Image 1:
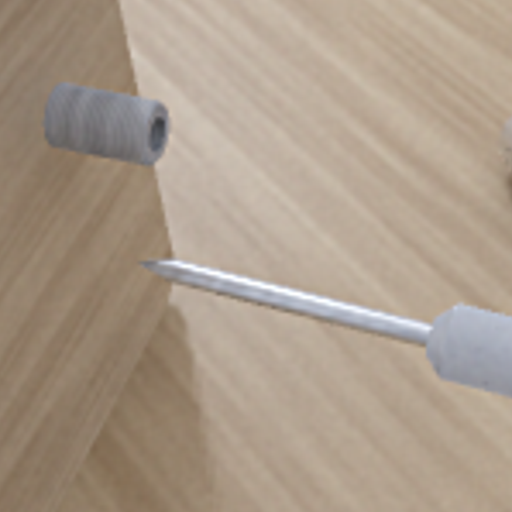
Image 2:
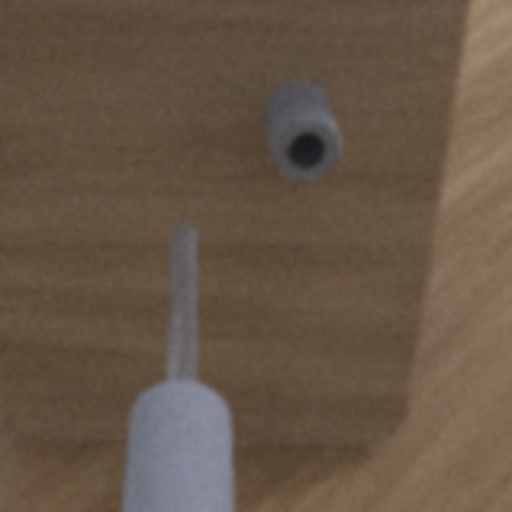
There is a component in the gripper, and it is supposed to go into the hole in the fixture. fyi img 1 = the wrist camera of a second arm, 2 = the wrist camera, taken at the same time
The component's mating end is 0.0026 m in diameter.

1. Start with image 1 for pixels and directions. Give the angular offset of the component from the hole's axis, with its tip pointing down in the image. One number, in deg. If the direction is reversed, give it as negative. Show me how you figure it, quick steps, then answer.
Tip at (139, 262)
30 mm back along its center line: (401, 329)
If it were straight, that would be at (402, 319)
The difference has a component of 10.1 px down in the image
At about 9.46 px/mm, that's 10.1 / 9.46 = 1.1 mm
Its rear end leans asin(1.1 / 30) = 2° that way, so its tip points up in the image
Final answer: -2

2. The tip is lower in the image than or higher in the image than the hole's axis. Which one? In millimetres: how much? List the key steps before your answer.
Tip at (139, 262), hole at (157, 134)
Gap along the axis ≈ 2.2 mm
Pushed straight in, it lands at (120, 258)
Its miss has a component of 128.6 px down in the image
Scale that way ≈ 9.02 px/mm
Offset = 128.6 / 9.02 = 14.3 mm
Final answer: 14.3 mm lower

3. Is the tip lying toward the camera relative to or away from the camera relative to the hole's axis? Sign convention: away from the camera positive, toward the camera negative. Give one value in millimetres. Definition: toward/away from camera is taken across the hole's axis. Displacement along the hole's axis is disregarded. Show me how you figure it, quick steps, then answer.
Image 1: tip at (139, 262), hole at (157, 134)
Image 2: tip at (185, 219), hole at (306, 151)
Let g be the gap along the axis, d the offset away from image 1's camera, and s the offset downward in image 1
s ≈ 14.3 mm
In image 1 it looks 0.5 mm out along the axis: 0.92 g + 0.39 d - 0.02 s = 0.5
In image 2 it looks 3.5 mm out along the axis: 0.38 g + 0.84 d + 0.38 s = 3.5
Solving: g = 2.3 mm, d = -3.3 mm
Final answer: -3.3
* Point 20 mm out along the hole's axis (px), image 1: (326, 167)
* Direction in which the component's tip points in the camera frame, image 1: [-0.96, -0.24, 0.16]
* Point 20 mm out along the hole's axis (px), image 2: (327, 233)
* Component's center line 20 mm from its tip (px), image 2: (182, 319)
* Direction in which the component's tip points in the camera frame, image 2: [0.04, -0.56, 0.83]
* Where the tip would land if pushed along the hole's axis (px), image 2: (185, 211)

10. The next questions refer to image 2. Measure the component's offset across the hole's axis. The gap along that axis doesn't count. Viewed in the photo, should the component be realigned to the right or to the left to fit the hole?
Right
